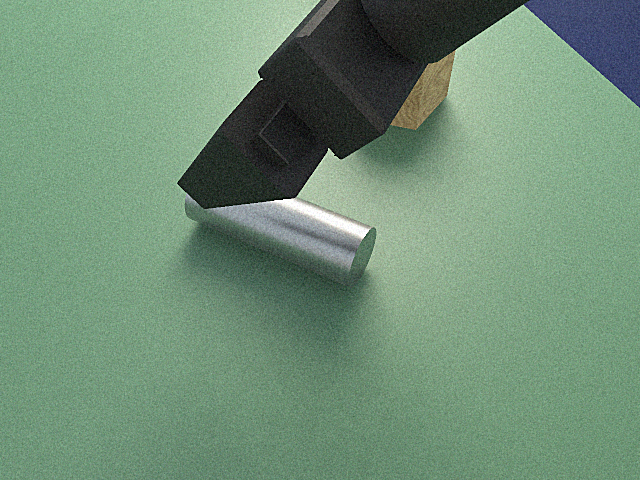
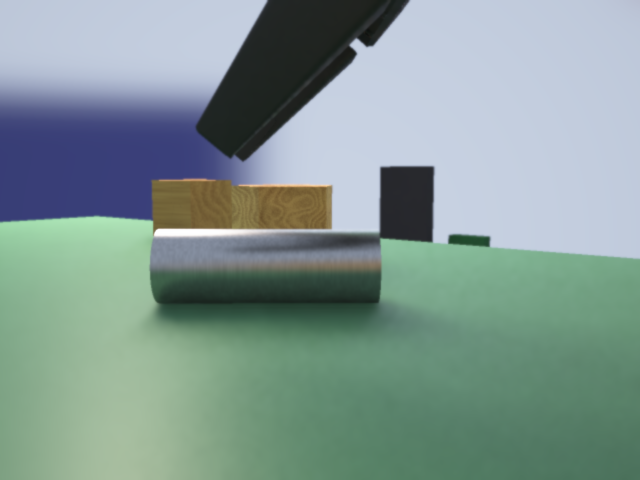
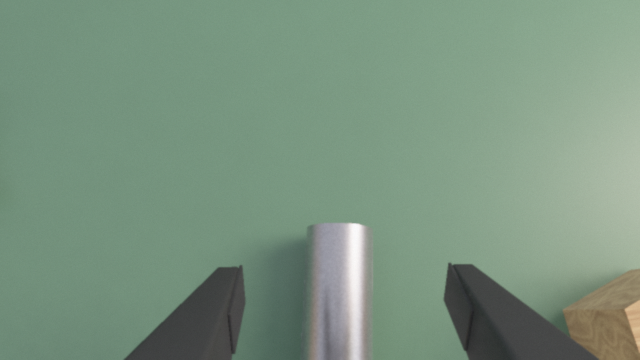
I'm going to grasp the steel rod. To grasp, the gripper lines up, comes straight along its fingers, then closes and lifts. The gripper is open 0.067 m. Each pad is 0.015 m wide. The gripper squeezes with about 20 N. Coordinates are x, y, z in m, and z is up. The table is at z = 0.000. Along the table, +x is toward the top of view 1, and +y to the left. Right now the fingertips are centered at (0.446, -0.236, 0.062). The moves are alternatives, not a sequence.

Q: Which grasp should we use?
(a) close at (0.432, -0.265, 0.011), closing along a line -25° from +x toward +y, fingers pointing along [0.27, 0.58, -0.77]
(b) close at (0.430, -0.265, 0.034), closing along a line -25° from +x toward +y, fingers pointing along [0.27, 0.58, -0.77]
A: (a)

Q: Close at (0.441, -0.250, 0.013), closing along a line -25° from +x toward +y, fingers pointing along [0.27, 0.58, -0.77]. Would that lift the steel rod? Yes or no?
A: Yes

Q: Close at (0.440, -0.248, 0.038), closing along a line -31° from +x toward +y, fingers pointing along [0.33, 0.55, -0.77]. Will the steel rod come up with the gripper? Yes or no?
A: No

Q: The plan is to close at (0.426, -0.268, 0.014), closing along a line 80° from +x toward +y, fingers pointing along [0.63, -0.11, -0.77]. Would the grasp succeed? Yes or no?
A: No

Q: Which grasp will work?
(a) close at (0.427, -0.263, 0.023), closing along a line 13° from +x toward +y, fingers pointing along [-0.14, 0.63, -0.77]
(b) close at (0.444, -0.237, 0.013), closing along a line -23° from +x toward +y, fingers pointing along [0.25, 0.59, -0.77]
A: (b)

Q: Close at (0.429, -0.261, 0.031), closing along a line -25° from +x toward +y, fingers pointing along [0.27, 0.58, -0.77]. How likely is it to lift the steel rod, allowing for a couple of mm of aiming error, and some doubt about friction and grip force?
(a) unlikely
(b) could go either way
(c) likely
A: a
